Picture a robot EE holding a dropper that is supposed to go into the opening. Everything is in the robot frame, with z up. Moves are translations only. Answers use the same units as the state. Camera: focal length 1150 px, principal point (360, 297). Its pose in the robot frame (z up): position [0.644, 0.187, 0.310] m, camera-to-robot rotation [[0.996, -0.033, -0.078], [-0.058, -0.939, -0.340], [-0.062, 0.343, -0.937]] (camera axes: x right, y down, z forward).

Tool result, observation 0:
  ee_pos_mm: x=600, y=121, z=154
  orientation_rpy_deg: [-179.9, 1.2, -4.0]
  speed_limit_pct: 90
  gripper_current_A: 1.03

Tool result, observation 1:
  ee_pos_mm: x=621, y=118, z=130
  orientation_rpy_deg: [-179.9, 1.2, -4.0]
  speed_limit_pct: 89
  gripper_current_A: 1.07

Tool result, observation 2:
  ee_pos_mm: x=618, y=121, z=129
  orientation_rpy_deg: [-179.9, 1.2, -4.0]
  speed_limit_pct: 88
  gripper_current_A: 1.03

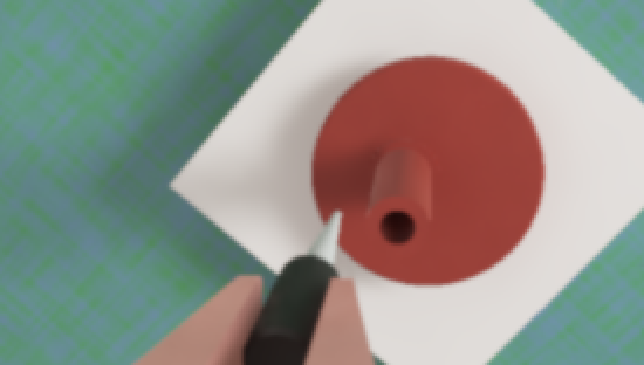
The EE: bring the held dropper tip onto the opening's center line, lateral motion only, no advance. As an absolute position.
x=631, y=117, z=129
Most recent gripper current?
1.03 A
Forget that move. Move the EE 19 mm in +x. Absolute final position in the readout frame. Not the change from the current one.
x=637, y=121, z=129
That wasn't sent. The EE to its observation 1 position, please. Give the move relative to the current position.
x=3, y=-3, z=1
